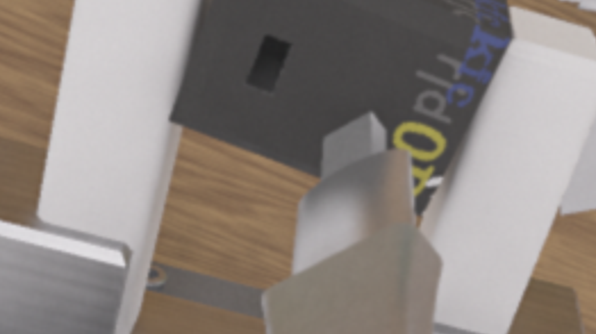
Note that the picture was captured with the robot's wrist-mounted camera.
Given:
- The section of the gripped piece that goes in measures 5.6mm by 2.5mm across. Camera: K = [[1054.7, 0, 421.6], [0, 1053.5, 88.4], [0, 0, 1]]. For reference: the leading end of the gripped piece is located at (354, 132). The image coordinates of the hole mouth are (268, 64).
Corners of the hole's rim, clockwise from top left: (265, 34), (292, 45), (271, 94), (245, 84)
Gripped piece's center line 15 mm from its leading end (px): (352, 228)
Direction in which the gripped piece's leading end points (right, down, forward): [-0.04, -0.52, 0.85]
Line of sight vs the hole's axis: 25°
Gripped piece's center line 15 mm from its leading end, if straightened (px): (341, 211)
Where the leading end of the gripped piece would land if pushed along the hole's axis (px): (356, 119)
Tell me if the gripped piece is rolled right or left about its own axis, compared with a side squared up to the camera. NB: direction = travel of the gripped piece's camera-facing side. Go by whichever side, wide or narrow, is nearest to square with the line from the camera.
Left
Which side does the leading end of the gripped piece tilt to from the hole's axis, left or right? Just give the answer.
Left
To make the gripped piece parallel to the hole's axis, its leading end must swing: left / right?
Right
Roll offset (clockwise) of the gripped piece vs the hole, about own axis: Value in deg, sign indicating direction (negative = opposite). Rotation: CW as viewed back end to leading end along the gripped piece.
35
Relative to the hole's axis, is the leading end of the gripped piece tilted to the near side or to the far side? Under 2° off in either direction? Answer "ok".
Near side
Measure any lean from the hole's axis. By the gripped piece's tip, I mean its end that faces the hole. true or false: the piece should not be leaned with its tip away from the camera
false
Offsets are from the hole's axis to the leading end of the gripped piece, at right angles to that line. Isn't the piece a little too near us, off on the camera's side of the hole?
No
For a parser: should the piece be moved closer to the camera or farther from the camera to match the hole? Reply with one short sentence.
It should be moved closer to the camera.
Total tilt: 7°
